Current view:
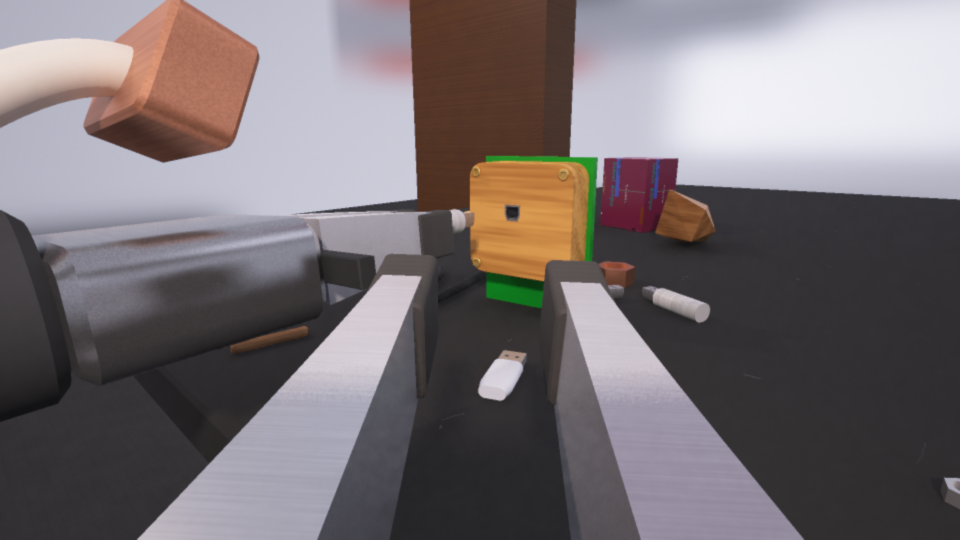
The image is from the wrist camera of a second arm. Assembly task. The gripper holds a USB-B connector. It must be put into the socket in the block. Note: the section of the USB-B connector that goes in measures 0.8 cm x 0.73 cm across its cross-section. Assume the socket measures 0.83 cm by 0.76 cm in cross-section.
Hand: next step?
Swing the USB-B connector's tail end 2° toward the bottom of the picture, pivoting on its leading end. Roll it 4° clockwise, as seen from its tail end. Shift the USB-B connector 3 mm toward the bottom of the picture and 3 mm to the near side. Then slide it straight in.
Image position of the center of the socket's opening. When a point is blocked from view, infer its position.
(512, 213)
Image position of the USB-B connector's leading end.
(468, 219)
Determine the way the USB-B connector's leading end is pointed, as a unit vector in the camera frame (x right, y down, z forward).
[0.52, -0.17, 0.84]
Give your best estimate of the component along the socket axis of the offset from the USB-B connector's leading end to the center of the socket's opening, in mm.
41 mm
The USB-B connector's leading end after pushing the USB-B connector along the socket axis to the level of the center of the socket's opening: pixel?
(506, 209)
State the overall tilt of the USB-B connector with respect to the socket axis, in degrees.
3°
